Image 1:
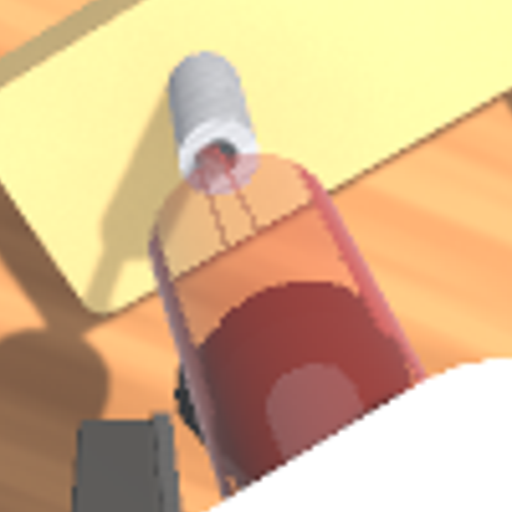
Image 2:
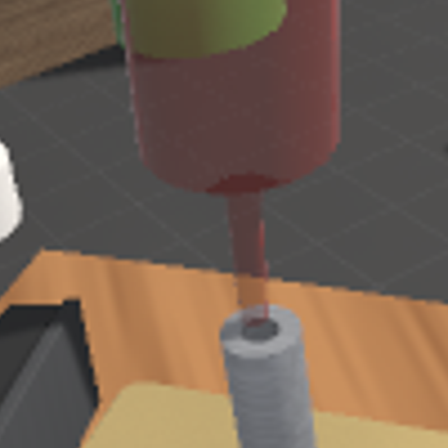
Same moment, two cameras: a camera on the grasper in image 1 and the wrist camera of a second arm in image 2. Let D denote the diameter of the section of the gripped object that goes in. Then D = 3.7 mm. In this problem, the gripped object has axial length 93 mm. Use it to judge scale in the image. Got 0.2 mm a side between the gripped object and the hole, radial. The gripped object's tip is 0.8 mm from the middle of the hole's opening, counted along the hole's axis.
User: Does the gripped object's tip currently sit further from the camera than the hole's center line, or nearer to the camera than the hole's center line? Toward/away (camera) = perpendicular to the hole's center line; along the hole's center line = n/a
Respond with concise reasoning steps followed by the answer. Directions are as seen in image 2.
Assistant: Image 2: tip at (254, 318), hole at (260, 330)
Image 1: tip at (208, 158), hole at (219, 157)
Let g be the gap along the axis, d the offset away from image 2's camera, and s the offset to the right in image 2
s ≈ -0.4 mm
In image 2 it looks 1.3 mm out along the axis: 0.79 g + 0.61 d = 1.3
In image 1 it looks -0.2 mm out along the axis: 0.37 g - 0.66 d - 0.65 s = -0.2
Solving: g = 0.8 mm, d = 1.1 mm
=> further
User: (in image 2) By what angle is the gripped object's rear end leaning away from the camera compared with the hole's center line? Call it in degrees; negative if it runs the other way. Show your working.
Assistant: If it were straight, the gripped object would be seen about 53° from end-on
It's seen about 49° from end-on
Its rear end leans 53 - 49 = 4° nearer to the camera, so its tip points further from the camera
=> -4
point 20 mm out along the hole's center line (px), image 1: (235, 232)
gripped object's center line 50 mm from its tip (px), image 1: (300, 377)
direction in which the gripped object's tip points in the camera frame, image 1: [-0.08, -0.53, 0.84]
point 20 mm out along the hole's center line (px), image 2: (237, 163)
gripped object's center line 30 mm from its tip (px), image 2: (233, 64)
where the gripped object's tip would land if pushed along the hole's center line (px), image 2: (255, 323)
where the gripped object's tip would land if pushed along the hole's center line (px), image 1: (207, 155)
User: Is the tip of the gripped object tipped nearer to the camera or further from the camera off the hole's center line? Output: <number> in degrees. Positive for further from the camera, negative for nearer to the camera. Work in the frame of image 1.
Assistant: -1
